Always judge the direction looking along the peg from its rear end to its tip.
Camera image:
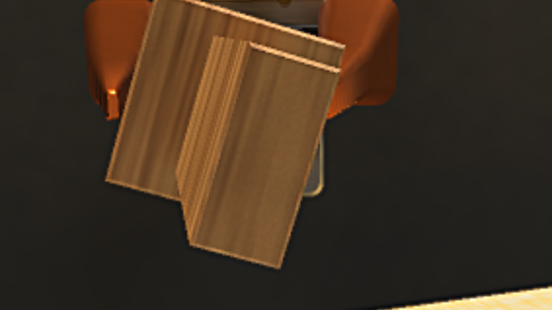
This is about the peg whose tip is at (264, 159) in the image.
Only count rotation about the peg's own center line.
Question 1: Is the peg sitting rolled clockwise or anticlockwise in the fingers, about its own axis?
anticlockwise
